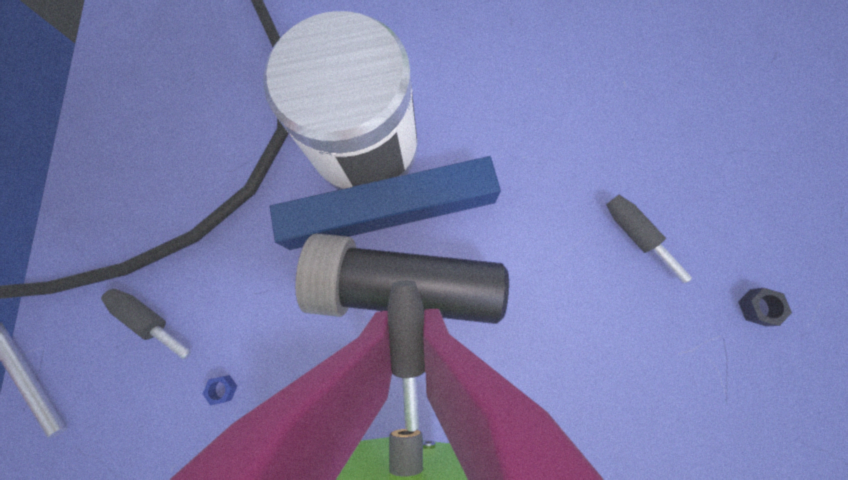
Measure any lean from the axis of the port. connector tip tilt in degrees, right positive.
2.6

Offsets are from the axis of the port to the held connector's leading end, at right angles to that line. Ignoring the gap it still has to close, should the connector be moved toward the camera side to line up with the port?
No

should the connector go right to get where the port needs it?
no

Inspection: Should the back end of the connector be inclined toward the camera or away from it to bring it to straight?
The back end should be inclined 21.8° away from the camera.

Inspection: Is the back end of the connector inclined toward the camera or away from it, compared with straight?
The back end is inclined 21.8° toward the camera.

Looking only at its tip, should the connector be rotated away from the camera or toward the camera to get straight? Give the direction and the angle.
Toward the camera, 21.8°
